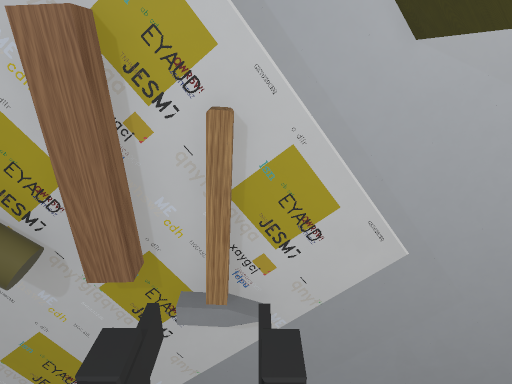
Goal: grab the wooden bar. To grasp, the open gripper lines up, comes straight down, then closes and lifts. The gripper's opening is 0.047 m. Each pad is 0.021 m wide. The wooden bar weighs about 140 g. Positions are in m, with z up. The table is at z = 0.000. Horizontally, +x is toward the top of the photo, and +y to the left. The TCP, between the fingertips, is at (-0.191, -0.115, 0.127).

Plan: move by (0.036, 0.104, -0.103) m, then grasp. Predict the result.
It's held firmly, and lifts cleanly.
